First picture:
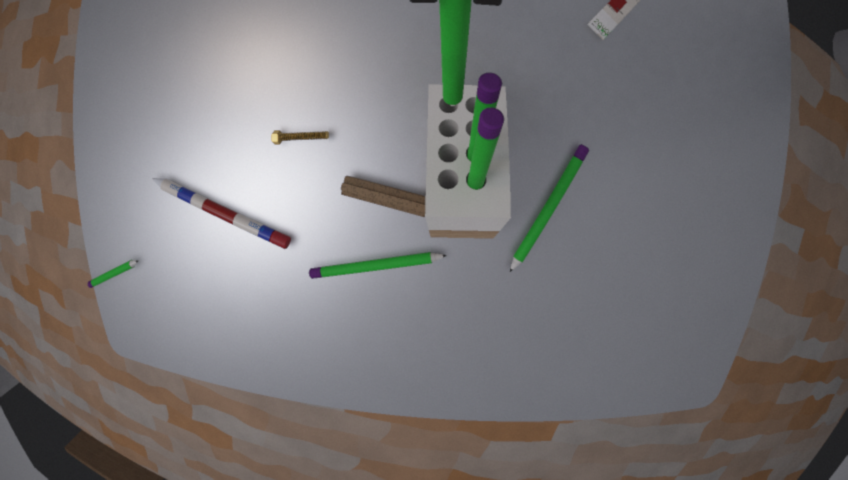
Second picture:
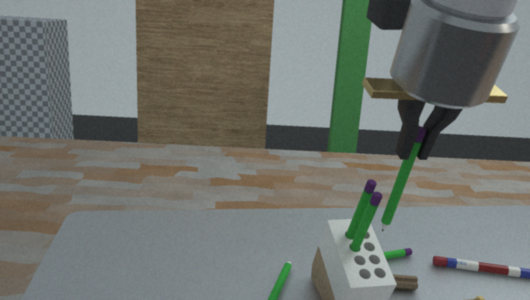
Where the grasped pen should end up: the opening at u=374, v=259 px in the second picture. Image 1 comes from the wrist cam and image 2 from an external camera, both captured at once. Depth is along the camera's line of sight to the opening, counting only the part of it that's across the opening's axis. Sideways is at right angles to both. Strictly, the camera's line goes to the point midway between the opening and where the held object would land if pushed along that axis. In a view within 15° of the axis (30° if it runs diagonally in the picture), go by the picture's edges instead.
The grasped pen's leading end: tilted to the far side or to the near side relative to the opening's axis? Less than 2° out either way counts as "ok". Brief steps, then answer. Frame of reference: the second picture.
If it were straight, the grasped pen would be seen about 45° from end-on
It's seen about 50° from end-on
Its rear end leans 50 - 45 = 5° to the far side, so its leading end points to the near side
Final answer: Near side
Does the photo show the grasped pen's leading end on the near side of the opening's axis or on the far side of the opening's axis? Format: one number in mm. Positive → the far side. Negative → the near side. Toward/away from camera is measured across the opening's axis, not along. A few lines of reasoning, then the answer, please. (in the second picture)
The second picture: leading end at (382, 231), opening at (374, 259)
The first picture: leading end at (452, 105), opening at (448, 128)
Let g be the gap along the axis, d the offset away from the second picture's camera, and s the offset to the right in the second picture
s ≈ -4.3 mm
In the second picture it looks 24.4 mm out along the axis: 0.66 g + 0.75 d + 0.01 s = 24.4
In the first picture it looks 9.8 mm out along the axis: 0.42 g - 0.71 d + 0.57 s = 9.8
Solving: g = 33.9 mm, d = 2.8 mm
Final answer: +2.8
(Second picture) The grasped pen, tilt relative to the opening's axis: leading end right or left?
Right
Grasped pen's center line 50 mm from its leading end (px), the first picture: (454, 47)
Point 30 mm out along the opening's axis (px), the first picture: (448, 100)
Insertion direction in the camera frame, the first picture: [0.06, 0.15, 0.99]
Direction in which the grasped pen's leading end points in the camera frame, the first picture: [0.06, 0.04, 1.00]
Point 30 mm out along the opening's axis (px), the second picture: (384, 238)
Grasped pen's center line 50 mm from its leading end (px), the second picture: (399, 186)
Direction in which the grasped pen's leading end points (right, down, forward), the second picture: [-0.13, 0.81, 0.57]
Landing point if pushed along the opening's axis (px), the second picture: (371, 255)
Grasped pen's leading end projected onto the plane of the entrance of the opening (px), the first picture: (451, 136)
